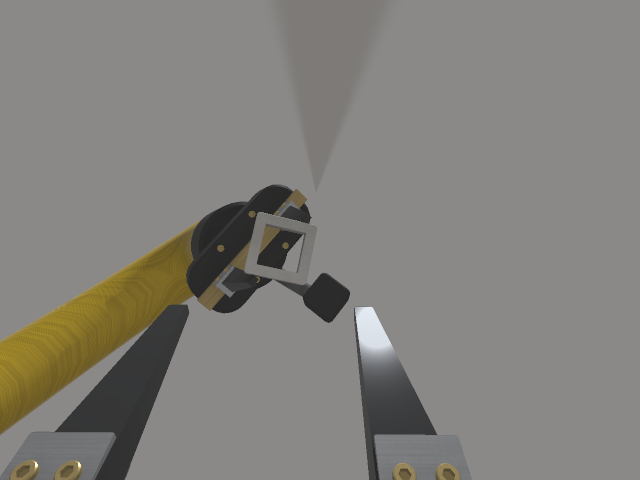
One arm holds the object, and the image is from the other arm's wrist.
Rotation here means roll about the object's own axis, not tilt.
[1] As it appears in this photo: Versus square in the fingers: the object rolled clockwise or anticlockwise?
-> anticlockwise

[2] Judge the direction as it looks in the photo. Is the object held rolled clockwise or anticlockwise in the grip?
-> anticlockwise

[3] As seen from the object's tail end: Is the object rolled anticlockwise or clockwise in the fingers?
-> clockwise

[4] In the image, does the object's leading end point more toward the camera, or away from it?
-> toward

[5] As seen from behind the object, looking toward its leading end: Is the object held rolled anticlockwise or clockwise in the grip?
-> clockwise
